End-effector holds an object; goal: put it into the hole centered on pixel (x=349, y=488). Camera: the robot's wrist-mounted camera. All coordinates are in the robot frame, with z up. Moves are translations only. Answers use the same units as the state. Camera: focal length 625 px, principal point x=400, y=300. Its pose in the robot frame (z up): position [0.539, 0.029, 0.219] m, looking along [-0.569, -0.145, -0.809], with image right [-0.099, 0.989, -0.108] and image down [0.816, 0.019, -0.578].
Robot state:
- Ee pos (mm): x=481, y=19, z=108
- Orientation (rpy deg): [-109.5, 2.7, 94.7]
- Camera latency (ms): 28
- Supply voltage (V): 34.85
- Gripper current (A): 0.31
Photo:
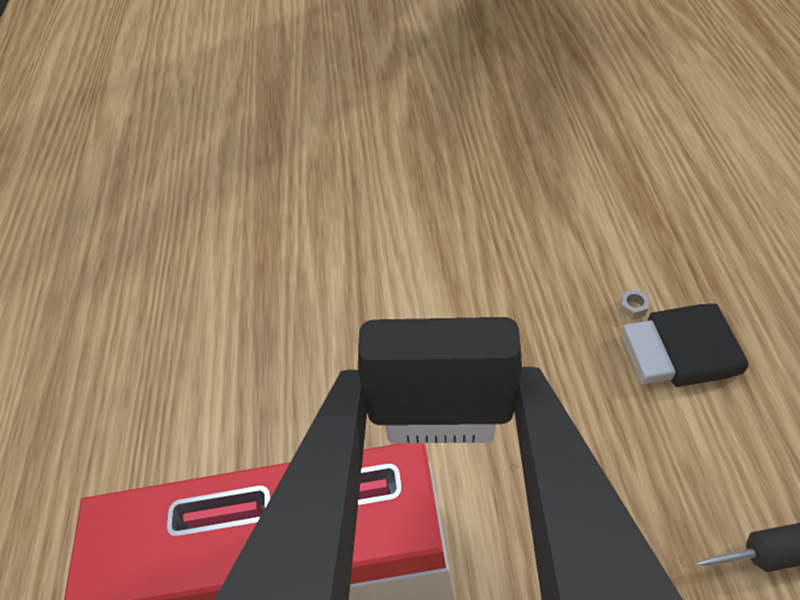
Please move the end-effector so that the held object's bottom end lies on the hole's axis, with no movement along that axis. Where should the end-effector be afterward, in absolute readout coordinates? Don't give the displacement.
x=487, y=-5, z=108

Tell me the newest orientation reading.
[-109.5, 2.7, 94.7]
